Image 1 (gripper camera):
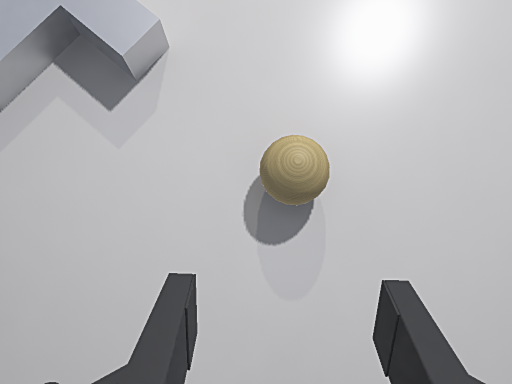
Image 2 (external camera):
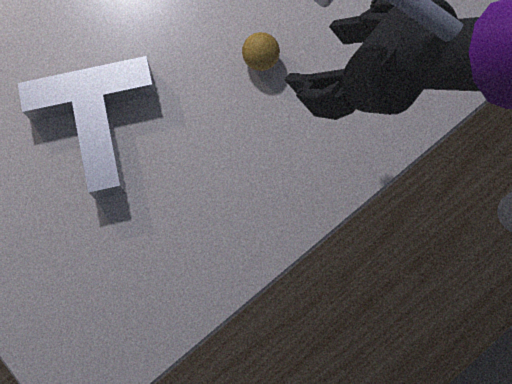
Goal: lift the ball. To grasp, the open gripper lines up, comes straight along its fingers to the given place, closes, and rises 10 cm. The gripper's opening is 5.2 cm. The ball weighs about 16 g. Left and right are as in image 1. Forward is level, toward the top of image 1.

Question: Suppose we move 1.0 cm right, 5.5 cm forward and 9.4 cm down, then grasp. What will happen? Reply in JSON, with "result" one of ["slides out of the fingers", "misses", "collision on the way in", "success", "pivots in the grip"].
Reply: {"result": "success"}
